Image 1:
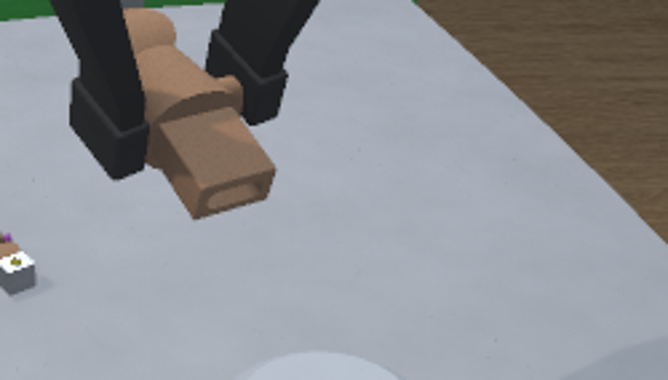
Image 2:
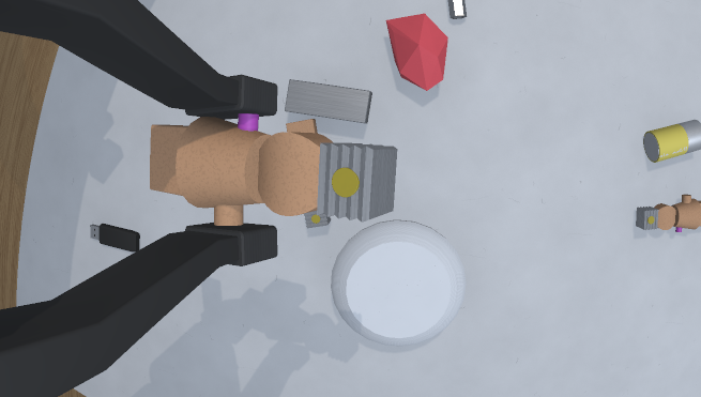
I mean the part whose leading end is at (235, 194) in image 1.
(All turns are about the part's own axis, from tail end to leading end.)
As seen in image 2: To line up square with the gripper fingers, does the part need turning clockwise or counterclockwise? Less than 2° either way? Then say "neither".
Clockwise
